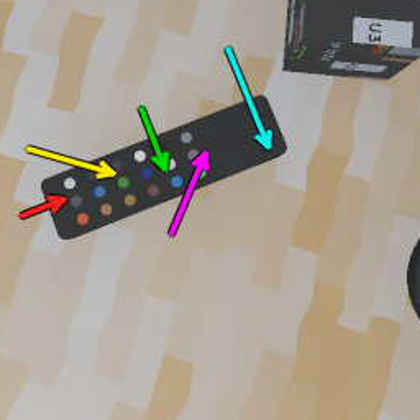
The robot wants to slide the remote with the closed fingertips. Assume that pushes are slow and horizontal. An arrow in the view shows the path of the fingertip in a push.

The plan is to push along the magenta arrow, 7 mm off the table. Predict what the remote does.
It slides, and turns counterclockwise by about 15° (seen from above).
